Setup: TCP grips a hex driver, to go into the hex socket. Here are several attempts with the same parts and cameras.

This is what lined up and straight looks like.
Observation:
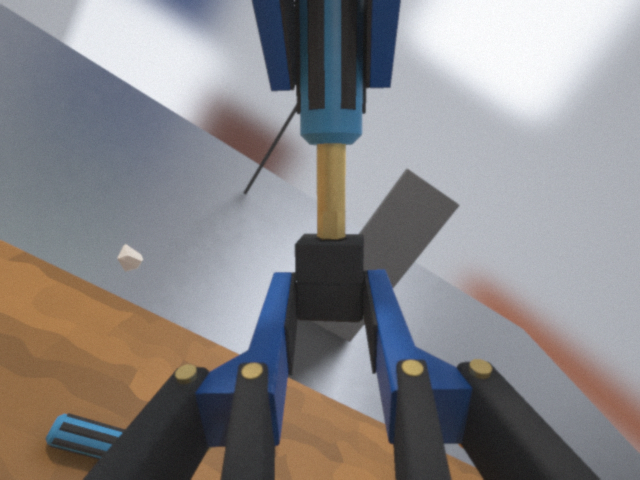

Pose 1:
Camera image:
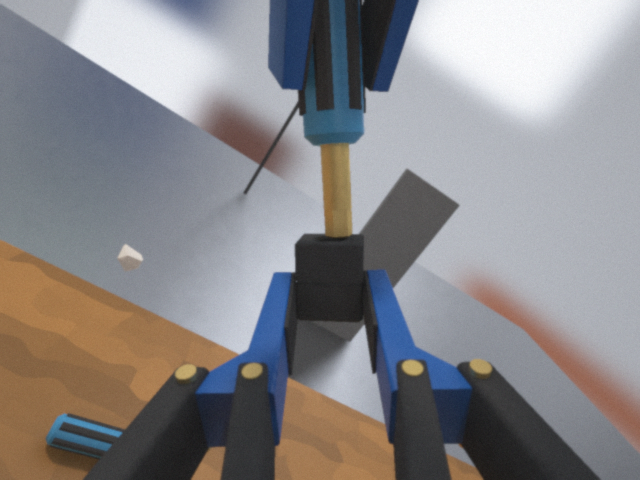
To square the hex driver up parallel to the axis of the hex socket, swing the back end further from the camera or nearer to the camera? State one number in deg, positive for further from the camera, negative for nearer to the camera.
0

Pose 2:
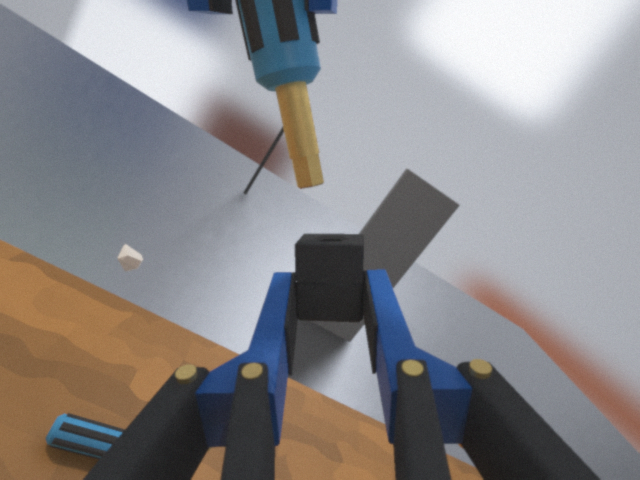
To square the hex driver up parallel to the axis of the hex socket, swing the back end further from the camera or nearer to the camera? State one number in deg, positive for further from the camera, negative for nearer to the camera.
+3

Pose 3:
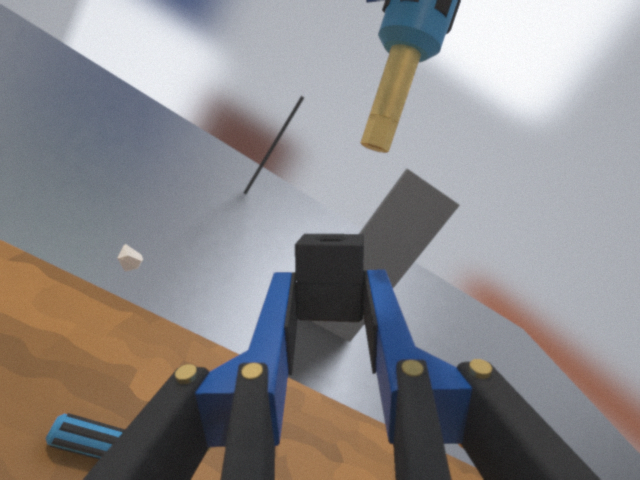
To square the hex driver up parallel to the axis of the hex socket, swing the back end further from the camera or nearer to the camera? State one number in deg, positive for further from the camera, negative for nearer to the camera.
-5

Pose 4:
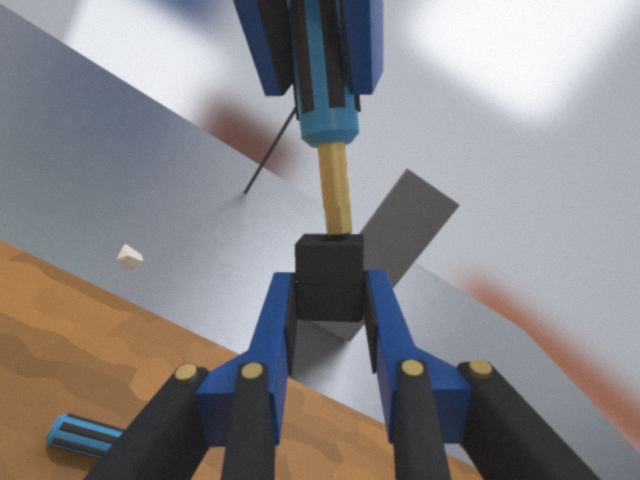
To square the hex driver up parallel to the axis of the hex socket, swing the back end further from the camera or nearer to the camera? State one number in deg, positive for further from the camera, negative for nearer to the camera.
-5

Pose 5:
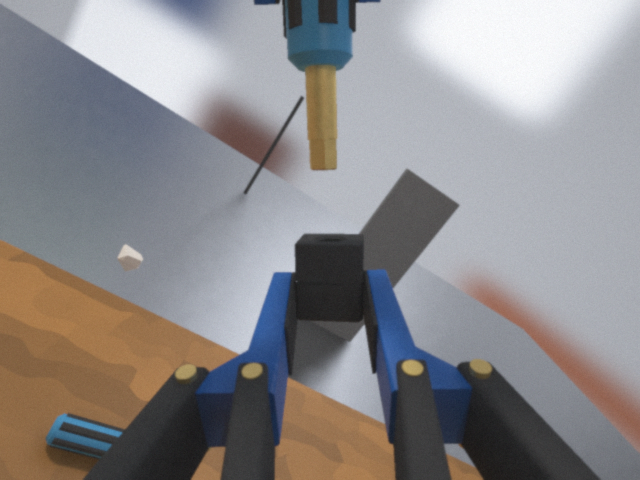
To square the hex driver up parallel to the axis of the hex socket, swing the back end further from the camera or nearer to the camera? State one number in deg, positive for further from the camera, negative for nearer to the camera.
+2

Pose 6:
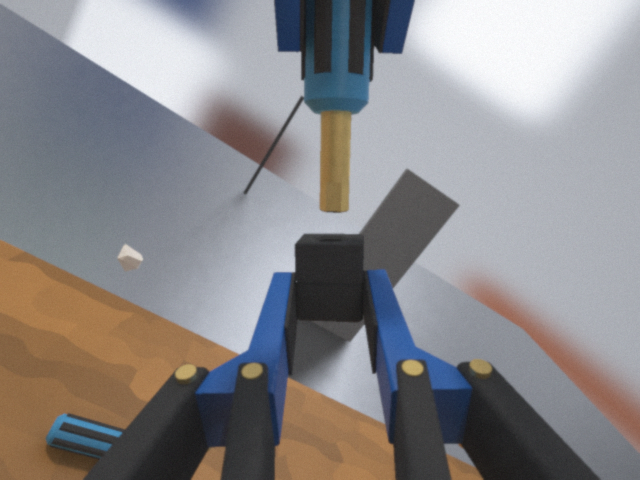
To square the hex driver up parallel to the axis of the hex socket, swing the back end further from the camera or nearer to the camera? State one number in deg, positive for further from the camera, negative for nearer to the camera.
0

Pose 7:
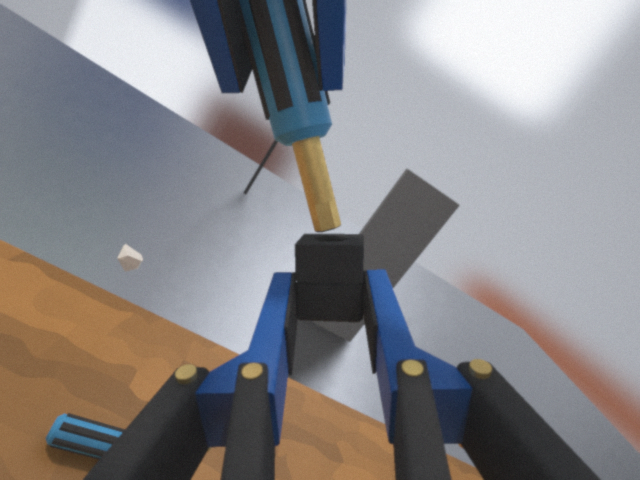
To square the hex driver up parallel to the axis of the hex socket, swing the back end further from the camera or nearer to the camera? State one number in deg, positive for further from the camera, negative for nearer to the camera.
-2
